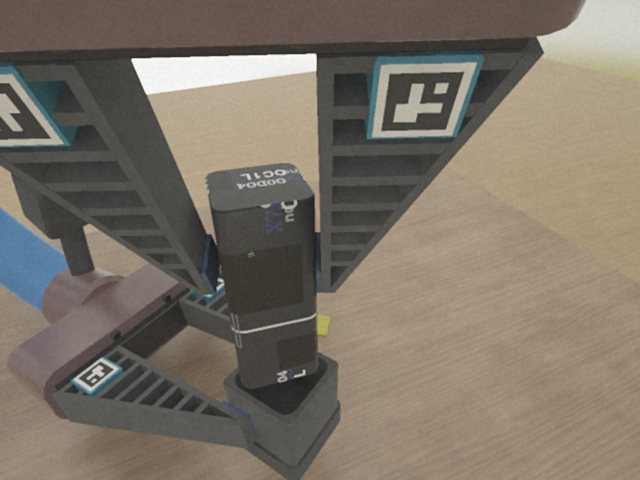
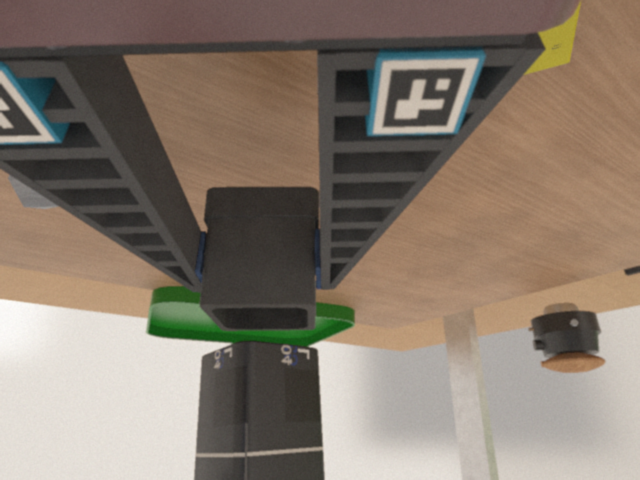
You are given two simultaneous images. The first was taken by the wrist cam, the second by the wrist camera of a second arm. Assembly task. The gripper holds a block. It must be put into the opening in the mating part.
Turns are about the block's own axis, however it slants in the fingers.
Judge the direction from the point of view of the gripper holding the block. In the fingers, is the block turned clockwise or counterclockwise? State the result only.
Counterclockwise
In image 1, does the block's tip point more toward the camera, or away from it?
Away
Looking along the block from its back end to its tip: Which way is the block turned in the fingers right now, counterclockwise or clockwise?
Counterclockwise
